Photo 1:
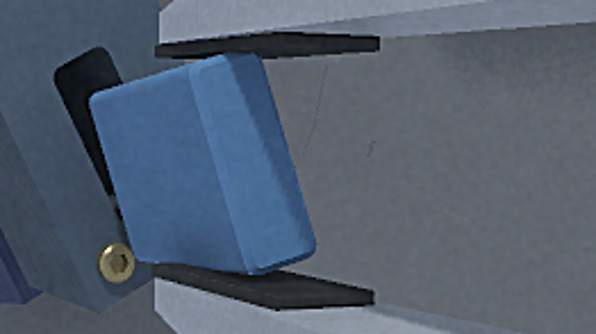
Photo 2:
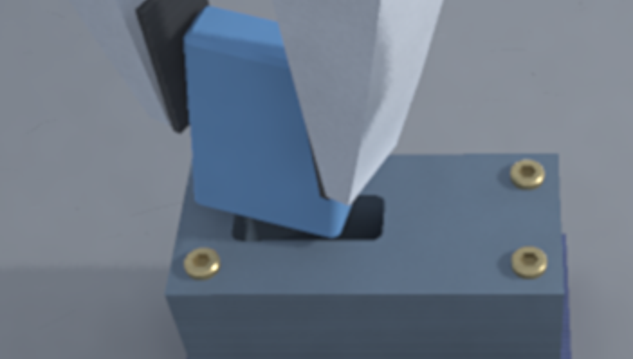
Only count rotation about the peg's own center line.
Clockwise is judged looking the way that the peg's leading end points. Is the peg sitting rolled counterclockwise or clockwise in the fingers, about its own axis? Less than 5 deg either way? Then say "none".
Counterclockwise
